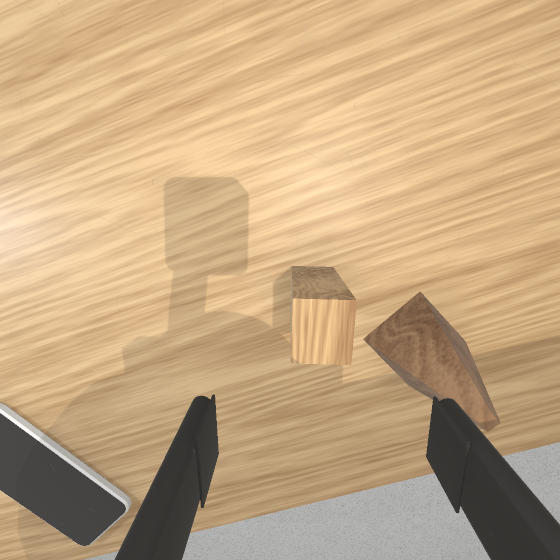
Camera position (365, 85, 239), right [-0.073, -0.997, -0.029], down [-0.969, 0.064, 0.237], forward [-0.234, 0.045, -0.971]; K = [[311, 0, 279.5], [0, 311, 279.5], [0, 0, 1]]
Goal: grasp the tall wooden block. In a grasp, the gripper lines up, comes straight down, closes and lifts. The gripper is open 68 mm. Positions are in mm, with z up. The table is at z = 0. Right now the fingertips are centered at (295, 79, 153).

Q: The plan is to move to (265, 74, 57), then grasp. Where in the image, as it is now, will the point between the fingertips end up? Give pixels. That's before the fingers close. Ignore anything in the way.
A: (317, 362)

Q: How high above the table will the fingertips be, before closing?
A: 57 mm

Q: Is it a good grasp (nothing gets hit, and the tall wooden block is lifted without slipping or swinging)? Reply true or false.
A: false
